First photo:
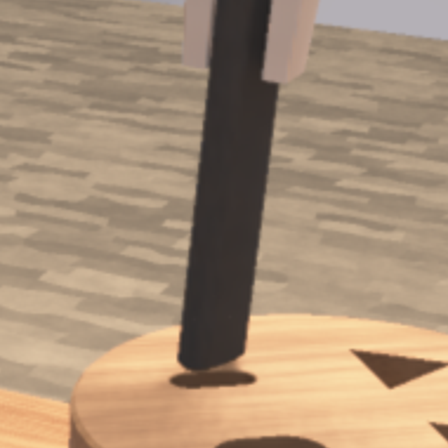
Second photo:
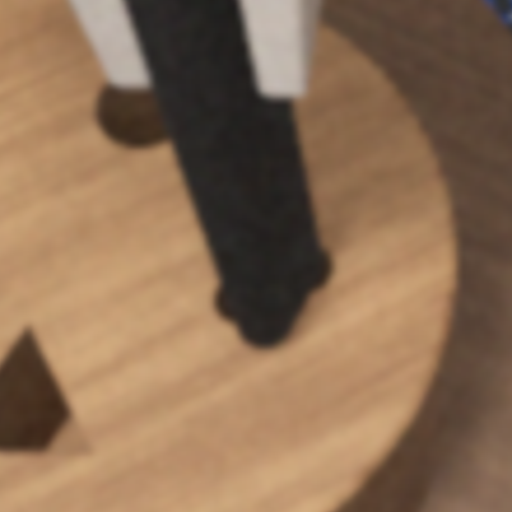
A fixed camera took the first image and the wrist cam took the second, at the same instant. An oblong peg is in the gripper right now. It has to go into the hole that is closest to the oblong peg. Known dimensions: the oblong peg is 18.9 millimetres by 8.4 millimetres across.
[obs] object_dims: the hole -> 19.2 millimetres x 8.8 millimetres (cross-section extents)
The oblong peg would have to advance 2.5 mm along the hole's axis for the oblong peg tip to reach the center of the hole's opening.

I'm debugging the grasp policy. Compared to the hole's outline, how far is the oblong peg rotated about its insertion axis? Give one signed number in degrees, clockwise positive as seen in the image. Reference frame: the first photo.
-35.0°

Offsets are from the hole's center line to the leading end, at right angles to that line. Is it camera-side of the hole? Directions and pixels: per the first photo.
No.

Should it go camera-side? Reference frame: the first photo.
Yes.

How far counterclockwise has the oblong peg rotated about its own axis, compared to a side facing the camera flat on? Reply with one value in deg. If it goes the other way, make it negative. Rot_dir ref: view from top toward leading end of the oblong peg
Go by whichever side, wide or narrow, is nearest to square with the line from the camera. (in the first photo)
-35.1

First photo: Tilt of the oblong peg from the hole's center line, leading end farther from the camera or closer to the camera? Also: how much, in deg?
0.8° closer

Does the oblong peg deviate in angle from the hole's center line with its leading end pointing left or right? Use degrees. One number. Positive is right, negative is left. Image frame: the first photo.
-2.9

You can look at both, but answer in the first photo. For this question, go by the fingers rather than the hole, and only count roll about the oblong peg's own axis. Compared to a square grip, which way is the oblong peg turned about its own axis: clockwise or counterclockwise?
clockwise

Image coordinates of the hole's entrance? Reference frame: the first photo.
(213, 378)

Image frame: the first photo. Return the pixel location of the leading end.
(210, 361)

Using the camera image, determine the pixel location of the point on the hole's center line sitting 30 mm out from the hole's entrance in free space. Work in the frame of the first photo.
(221, 244)

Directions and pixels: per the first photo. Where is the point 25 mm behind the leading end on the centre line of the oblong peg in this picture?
(224, 250)

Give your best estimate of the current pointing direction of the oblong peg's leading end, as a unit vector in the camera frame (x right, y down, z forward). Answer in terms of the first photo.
[-0.10, 0.91, 0.40]

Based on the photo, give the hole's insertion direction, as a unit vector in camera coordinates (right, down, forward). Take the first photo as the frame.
[-0.05, 0.91, 0.41]

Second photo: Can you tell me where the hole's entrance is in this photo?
(273, 282)

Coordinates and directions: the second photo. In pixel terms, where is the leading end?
(281, 296)

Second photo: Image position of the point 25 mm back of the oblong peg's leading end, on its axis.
(259, 216)

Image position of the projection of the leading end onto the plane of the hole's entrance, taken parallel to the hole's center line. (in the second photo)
(282, 304)

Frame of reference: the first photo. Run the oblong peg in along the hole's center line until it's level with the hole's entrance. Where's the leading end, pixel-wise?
(210, 371)
